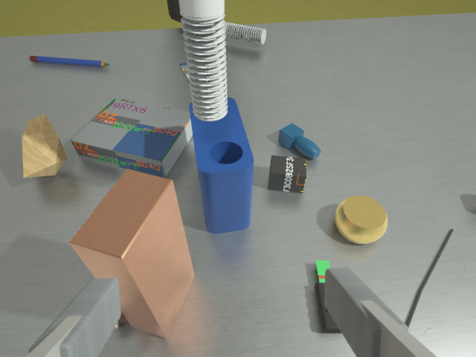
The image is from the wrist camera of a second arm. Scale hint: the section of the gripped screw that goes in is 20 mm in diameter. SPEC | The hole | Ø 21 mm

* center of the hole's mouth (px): (226, 152)
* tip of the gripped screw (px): (210, 111)
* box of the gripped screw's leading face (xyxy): [194, 102, 226, 121]
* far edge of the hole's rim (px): (225, 141)
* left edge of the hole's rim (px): (209, 153)
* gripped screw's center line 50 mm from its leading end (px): (203, 18)
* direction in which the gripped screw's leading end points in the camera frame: [0.00, 0.67, 0.74]
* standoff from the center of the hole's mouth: 0.0281 m
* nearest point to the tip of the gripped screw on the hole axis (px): (224, 115)
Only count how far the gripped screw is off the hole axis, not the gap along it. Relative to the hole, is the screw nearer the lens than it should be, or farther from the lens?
Farther
